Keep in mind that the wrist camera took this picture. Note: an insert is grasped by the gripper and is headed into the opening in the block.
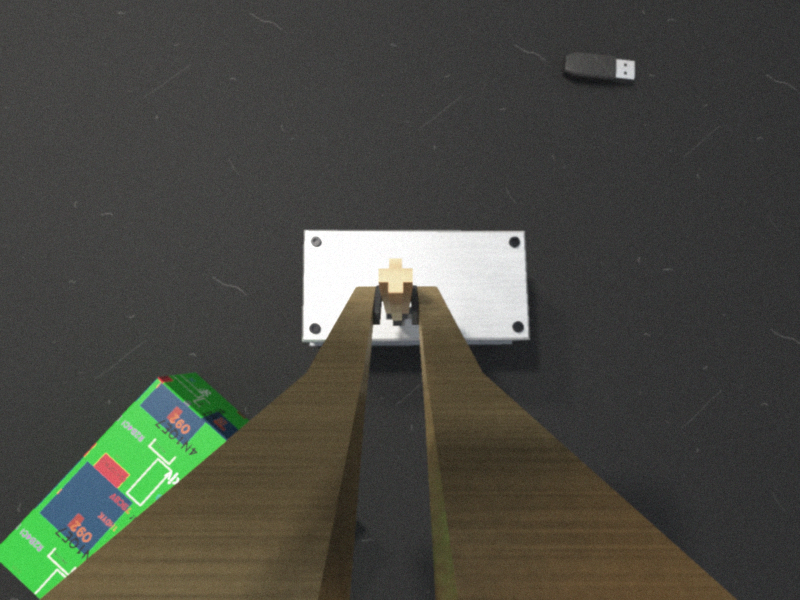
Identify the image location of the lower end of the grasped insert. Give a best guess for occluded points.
x=397, y=308

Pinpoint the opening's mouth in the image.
x=399, y=313

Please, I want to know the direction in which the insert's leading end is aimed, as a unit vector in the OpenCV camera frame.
[0.00, 0.17, 0.99]

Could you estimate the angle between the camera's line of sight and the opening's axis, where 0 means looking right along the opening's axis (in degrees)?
6

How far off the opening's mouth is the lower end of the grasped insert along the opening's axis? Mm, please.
Unclear from nearly end-on: roughly 0 to 19 mm. A side view would settle it.

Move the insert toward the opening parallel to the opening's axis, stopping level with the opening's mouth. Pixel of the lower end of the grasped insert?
x=396, y=310

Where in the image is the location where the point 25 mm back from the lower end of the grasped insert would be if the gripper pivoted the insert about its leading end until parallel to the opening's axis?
x=400, y=301

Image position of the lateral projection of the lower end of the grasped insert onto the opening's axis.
x=400, y=311

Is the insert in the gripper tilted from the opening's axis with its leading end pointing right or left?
right

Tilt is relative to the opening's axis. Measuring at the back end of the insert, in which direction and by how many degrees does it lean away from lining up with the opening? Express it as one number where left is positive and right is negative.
+3°

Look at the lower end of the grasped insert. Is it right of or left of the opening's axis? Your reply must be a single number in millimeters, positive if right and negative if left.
-1

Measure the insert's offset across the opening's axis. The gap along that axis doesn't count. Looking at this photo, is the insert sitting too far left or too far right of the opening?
It's sitting too far left.

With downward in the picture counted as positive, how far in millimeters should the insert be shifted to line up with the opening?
+1 mm

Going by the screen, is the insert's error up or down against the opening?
The error is up on the screen.

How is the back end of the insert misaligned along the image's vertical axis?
Tilted up
